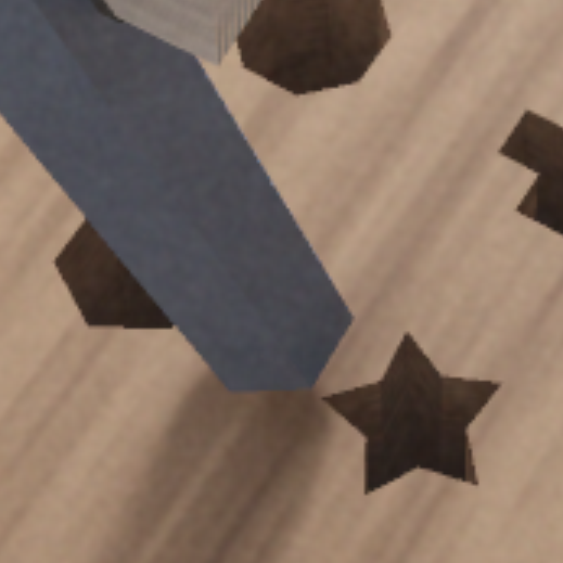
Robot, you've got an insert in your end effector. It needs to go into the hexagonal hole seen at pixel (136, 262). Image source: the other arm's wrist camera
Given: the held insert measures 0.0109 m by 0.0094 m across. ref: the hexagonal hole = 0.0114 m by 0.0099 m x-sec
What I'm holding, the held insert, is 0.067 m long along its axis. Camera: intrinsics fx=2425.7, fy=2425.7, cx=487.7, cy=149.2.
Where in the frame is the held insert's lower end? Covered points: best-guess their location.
(275,324)

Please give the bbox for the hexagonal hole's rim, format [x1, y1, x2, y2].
[57, 198, 214, 328]

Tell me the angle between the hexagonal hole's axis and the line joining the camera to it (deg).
27

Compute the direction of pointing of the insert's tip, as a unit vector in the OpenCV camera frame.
[0.14, 0.38, 0.91]

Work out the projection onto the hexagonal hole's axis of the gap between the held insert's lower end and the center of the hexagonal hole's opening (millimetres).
3.9

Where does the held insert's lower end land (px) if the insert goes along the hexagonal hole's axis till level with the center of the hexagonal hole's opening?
(278,348)

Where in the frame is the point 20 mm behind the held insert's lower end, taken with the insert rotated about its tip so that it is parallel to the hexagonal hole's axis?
(256,181)

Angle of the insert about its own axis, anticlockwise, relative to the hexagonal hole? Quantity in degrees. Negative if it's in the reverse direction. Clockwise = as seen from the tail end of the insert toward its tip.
0

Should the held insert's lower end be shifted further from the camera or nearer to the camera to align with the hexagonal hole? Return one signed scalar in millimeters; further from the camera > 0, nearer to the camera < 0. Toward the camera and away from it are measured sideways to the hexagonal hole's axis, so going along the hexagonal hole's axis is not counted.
8.5

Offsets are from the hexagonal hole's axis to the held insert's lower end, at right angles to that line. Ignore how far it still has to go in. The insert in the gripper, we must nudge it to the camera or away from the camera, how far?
Away from the camera, 8.5 mm.

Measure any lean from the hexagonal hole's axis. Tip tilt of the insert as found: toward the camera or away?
As found, the tip is tilted 4° away from the camera.

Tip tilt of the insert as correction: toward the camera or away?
As correction, the tip should be tilted 4° toward the camera.

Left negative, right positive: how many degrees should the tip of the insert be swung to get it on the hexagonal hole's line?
-10°
